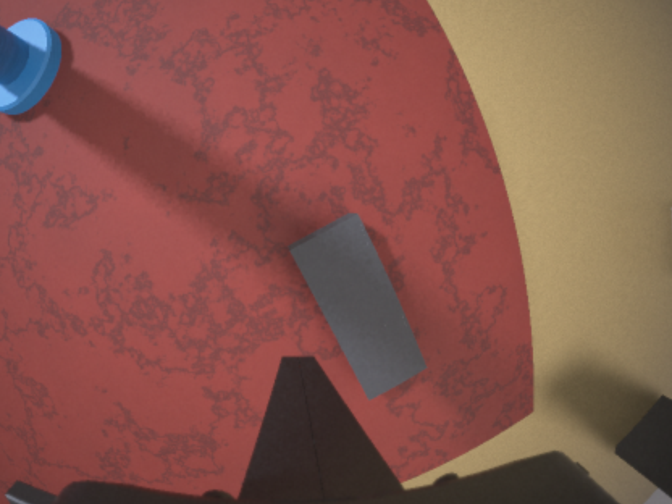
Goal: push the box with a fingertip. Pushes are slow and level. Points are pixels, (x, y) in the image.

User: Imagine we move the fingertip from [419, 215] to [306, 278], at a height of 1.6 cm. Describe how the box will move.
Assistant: It slides, and turns counterclockwise by about 40° (seen from above).

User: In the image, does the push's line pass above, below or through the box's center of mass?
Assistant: Above it

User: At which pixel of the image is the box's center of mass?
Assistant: [361, 310]

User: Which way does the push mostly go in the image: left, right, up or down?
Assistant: left
